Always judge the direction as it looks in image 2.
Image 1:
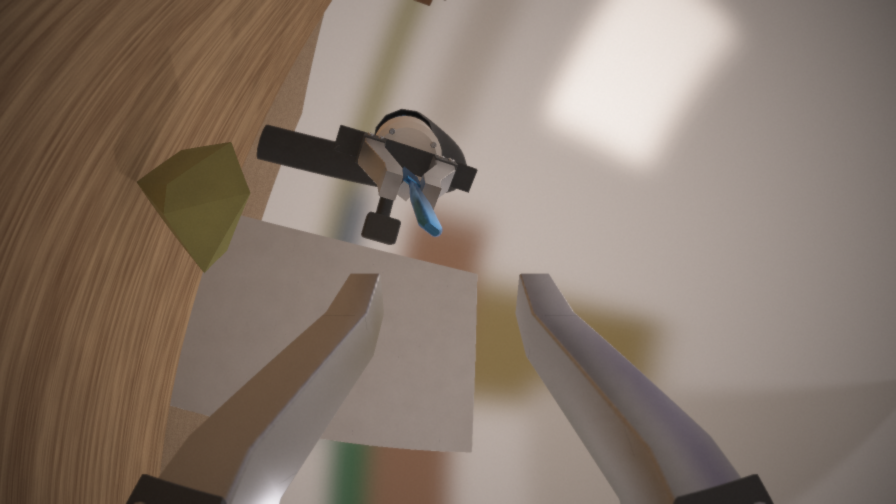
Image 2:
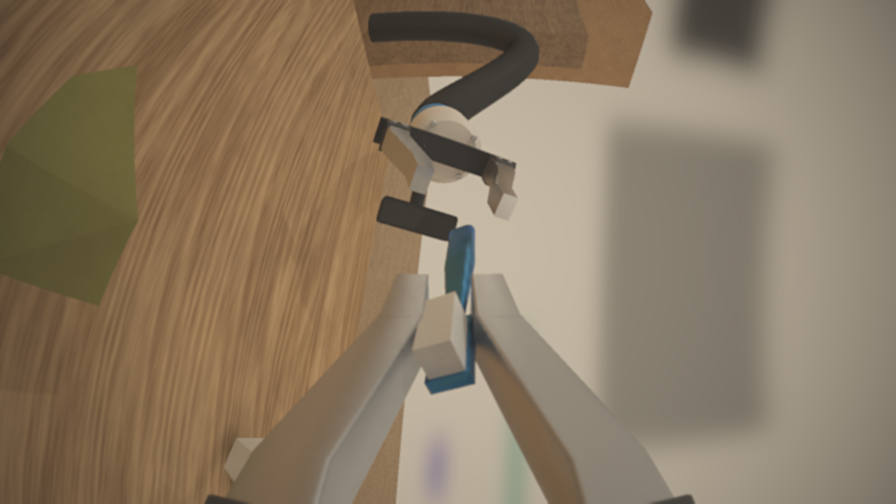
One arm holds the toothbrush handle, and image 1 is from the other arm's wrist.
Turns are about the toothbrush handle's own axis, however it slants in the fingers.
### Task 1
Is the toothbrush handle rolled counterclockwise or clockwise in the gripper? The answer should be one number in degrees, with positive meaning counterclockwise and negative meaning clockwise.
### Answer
22
